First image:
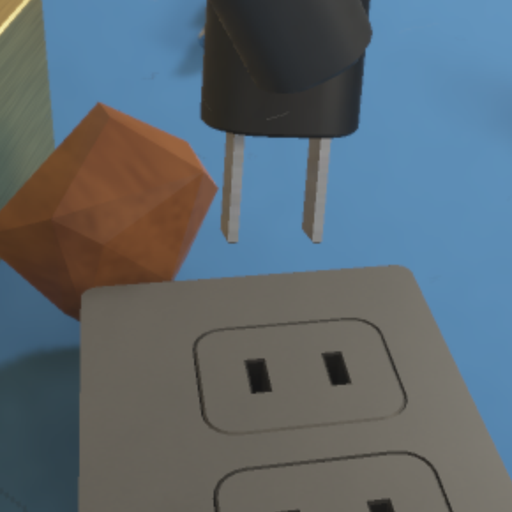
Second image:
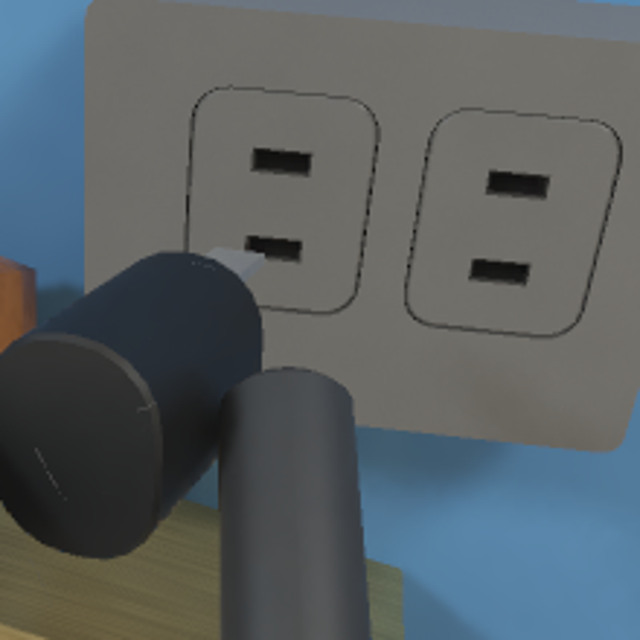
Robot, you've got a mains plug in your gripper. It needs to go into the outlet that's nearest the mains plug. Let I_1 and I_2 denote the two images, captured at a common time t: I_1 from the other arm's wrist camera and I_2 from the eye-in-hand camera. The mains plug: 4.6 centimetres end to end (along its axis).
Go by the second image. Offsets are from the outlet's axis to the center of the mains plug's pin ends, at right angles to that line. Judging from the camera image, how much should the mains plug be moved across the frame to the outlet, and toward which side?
2.1 mm toward the right
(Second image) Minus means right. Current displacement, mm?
2.1 mm
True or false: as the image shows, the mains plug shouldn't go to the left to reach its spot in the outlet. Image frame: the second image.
True
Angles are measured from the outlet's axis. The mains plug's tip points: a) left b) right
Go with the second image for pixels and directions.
b
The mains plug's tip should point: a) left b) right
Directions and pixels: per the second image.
a
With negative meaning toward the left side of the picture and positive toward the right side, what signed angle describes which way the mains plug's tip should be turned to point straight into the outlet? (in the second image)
-15°
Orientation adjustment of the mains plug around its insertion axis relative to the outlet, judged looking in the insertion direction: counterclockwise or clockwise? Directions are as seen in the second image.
clockwise
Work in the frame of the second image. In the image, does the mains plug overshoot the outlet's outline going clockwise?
No.
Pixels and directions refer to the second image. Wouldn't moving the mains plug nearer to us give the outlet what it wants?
Yes
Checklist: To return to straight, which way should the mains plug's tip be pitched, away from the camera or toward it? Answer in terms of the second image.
The tip should be pitched 3° toward the camera.
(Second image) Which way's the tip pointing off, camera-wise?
Away from the camera.
